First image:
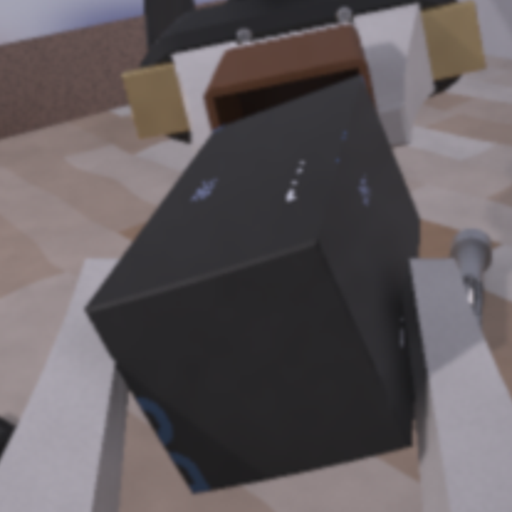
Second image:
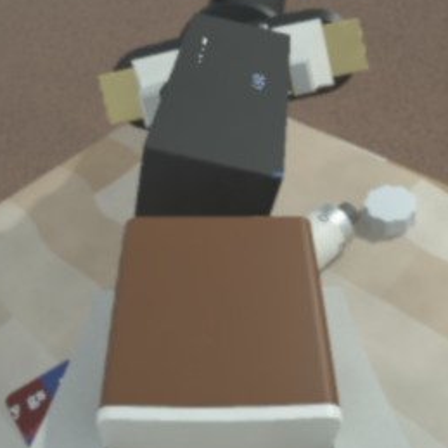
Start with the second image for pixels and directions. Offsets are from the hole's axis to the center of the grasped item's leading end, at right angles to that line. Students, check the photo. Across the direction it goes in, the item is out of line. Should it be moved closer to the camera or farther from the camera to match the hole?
Farther
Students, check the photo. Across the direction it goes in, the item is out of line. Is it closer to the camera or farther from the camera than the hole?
Closer
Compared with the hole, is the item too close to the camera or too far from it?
Too close
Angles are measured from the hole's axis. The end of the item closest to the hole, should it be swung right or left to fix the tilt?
It should be swung right.
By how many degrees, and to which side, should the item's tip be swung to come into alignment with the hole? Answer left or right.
8 degrees, right
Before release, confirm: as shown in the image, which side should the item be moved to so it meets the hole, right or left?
Right
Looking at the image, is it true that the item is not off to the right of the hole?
Yes
